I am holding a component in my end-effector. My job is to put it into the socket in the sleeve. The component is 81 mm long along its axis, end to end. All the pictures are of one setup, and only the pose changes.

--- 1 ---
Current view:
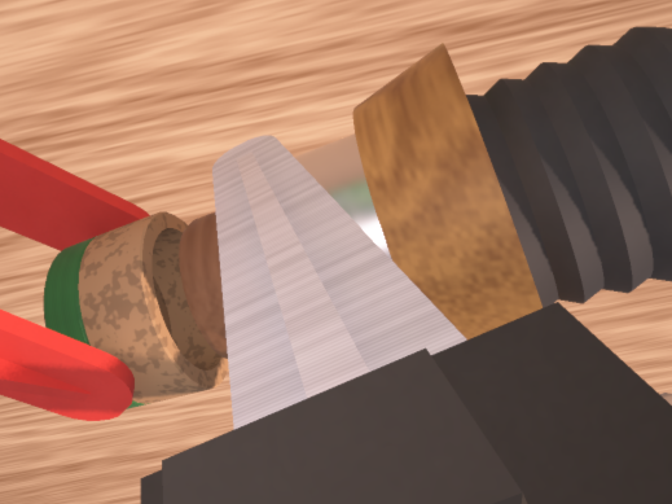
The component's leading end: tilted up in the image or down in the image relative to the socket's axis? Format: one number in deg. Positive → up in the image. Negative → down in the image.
0

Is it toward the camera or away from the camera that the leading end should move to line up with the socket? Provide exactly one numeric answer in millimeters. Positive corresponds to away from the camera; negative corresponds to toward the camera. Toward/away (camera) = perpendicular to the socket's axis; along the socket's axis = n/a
0.0
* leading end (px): (214, 290)
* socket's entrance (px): (191, 297)
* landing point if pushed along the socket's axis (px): (191, 297)

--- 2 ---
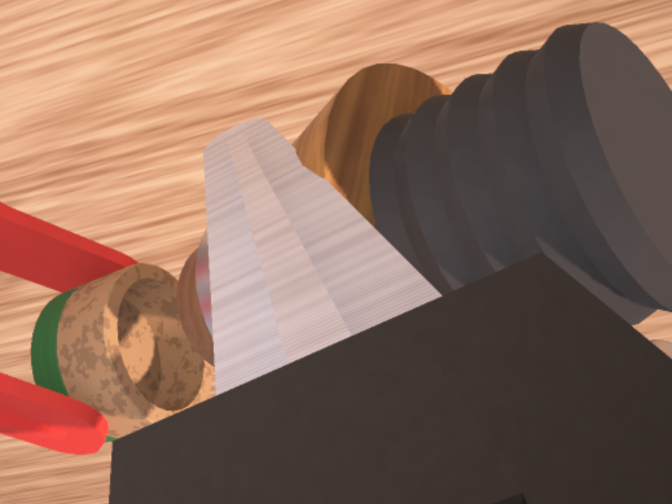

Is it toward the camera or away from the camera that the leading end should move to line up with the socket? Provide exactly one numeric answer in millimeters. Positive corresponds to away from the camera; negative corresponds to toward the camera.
-4.6
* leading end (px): (229, 308)
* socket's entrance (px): (163, 342)
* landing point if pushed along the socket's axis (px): (171, 326)

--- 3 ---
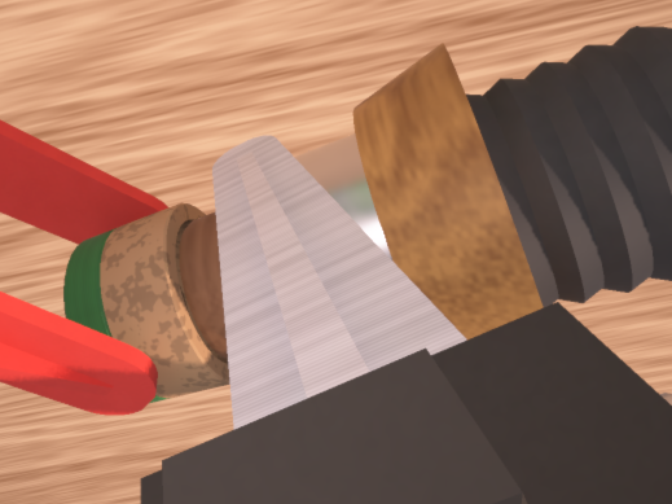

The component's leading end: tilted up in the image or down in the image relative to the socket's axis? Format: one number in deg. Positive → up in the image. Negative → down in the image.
0

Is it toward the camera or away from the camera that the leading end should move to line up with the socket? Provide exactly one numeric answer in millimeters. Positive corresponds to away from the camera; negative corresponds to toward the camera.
0.0
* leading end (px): (214, 290)
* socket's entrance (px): (213, 290)
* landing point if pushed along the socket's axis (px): (213, 290)

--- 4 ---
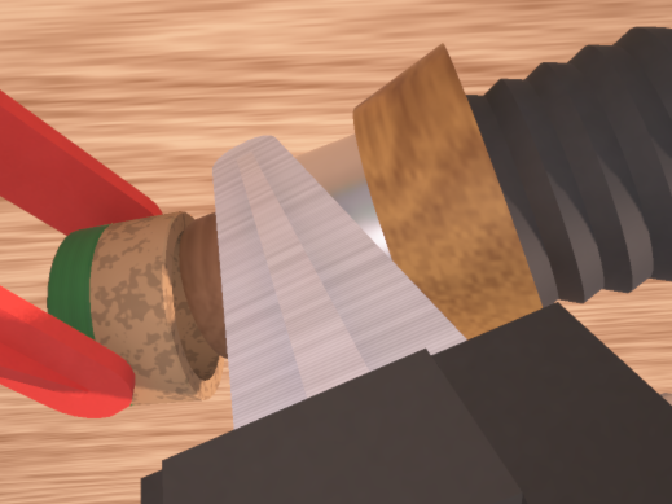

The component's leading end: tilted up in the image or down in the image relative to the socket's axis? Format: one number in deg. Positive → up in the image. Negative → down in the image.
-9

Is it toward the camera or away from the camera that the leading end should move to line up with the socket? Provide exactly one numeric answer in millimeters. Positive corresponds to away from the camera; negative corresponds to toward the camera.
-2.6
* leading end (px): (214, 290)
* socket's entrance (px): (198, 303)
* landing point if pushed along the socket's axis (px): (200, 292)

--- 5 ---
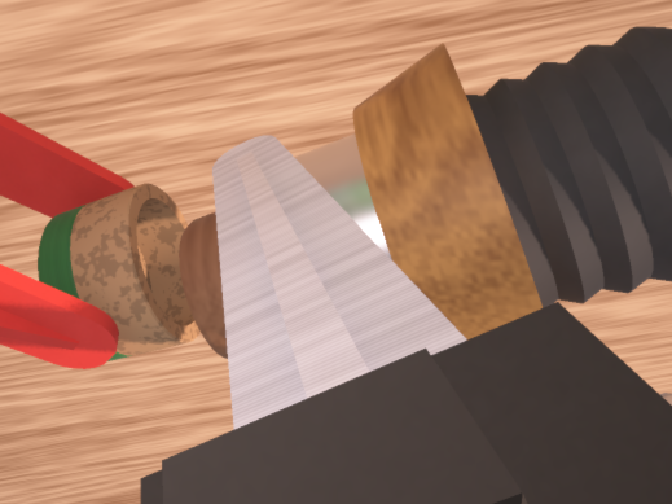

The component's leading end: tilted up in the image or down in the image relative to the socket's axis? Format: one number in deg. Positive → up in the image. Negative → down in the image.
-2

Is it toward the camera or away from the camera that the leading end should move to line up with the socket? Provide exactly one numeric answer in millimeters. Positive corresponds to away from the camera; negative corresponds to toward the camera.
+12.6
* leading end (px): (214, 290)
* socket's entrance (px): (170, 261)
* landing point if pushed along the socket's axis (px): (158, 305)

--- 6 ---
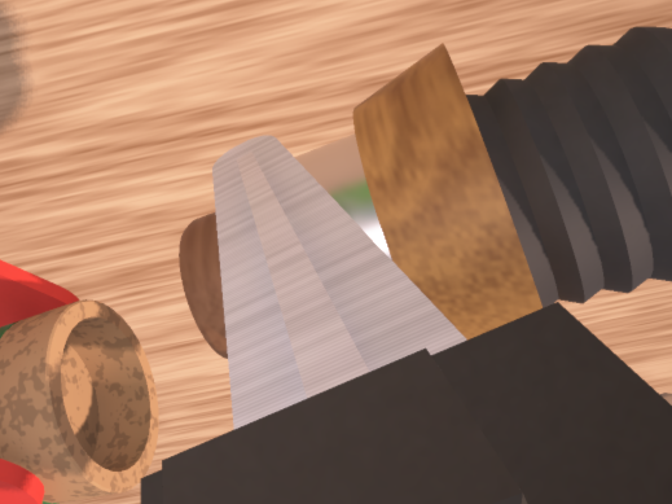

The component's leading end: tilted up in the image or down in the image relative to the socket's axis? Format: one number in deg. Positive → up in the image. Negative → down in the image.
0

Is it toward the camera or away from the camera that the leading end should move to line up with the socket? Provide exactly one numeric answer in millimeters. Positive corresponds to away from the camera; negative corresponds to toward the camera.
-12.7
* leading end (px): (214, 290)
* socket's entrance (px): (109, 391)
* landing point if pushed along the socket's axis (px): (123, 318)

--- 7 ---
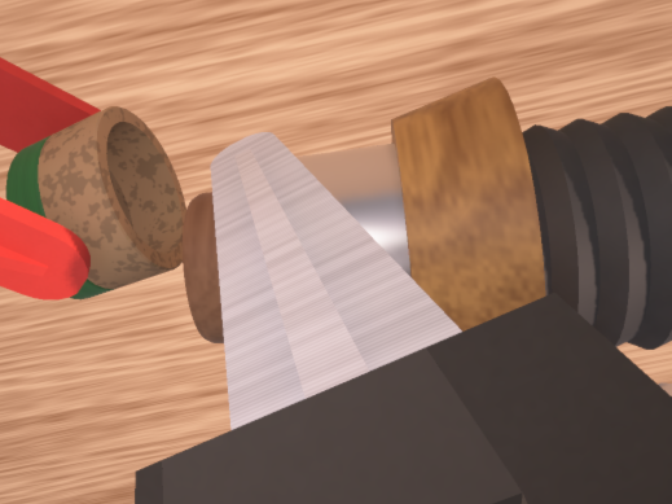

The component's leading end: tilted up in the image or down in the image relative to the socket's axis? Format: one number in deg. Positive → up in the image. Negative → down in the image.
+13

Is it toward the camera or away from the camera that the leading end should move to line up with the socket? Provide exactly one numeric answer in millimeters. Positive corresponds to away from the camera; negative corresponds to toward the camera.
+9.0
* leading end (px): (203, 268)
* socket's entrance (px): (147, 187)
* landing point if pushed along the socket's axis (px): (162, 282)

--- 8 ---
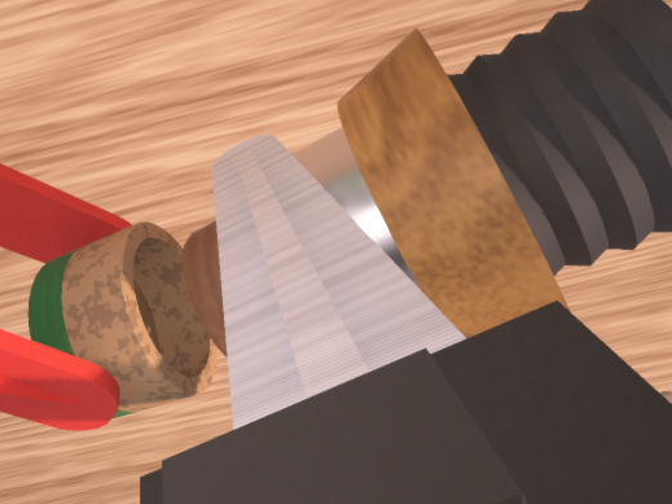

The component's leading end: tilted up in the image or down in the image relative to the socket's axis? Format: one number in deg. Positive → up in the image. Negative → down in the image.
-5

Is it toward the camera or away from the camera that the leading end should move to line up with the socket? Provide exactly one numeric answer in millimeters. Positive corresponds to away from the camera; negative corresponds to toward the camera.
-0.3
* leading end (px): (221, 300)
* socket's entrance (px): (174, 305)
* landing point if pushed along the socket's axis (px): (178, 315)
